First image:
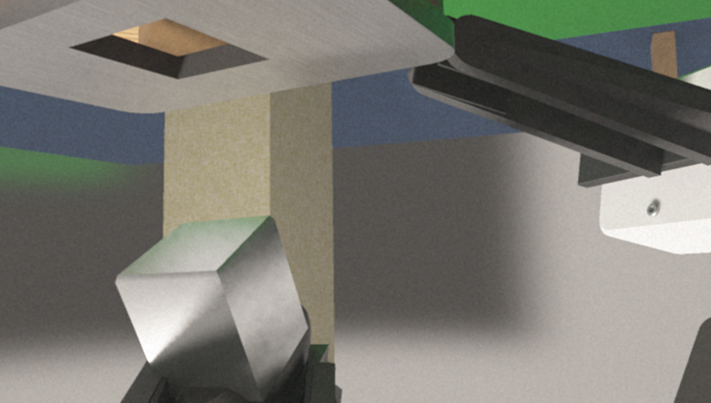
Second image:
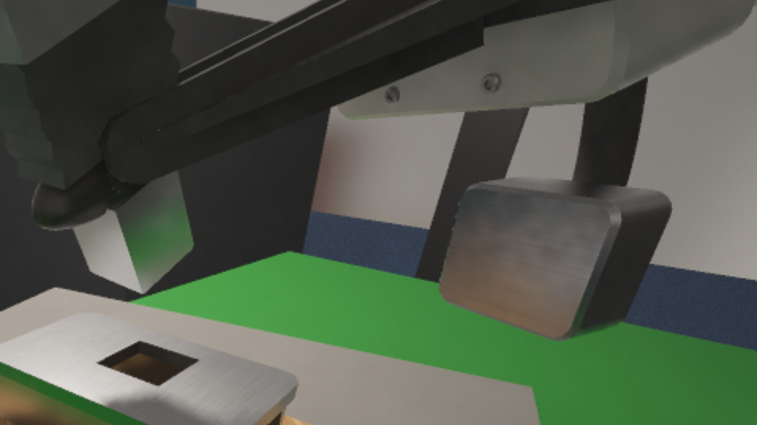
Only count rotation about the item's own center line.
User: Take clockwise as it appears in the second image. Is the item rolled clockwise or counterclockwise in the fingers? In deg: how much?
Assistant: counterclockwise, 19°

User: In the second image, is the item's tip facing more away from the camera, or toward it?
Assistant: away

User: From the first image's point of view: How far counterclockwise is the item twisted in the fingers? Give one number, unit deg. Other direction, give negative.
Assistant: -19

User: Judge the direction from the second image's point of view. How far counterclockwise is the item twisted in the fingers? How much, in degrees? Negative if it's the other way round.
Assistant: 19
